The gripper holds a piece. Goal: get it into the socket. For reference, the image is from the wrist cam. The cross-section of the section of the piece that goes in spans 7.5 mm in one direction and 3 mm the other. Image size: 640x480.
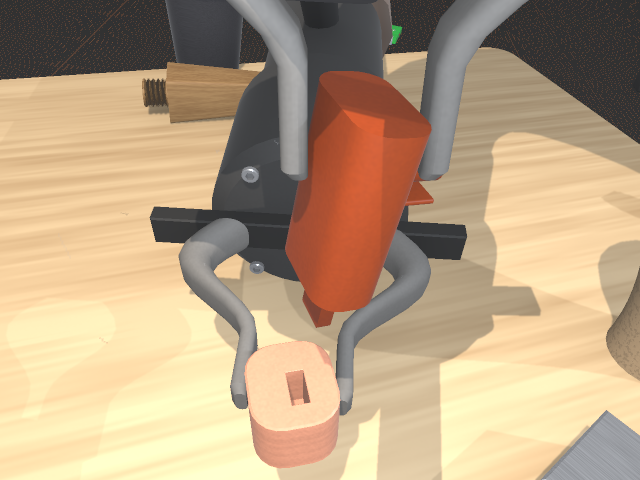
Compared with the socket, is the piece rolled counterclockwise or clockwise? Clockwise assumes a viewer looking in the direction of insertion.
Counterclockwise
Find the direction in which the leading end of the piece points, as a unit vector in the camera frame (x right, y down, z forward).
[-0.19, 0.76, 0.62]
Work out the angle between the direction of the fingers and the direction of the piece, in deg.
10.6 deg
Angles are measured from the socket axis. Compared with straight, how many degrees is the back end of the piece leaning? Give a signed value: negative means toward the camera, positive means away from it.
+1.9°
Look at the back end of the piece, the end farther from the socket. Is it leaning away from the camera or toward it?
Away
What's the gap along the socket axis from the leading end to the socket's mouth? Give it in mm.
22 mm
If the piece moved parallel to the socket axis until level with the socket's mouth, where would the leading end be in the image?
(314, 380)
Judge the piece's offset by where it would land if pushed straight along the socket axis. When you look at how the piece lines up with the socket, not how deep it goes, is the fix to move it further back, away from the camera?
No
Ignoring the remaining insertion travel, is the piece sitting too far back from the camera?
Yes.
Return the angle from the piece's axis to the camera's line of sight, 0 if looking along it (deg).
44.6 deg
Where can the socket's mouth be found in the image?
(297, 386)
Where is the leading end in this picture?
(315, 313)
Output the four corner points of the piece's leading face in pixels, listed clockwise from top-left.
(301, 300), (315, 298), (330, 326), (315, 328)
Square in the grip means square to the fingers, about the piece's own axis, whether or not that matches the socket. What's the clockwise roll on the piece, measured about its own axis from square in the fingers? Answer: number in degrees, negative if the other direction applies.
-21.6
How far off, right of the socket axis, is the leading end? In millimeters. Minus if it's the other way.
4
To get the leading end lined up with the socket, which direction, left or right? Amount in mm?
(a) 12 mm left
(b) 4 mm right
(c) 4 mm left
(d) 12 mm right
c
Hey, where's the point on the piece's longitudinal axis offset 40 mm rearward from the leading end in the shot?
(365, 131)
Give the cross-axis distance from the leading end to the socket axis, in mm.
4 mm
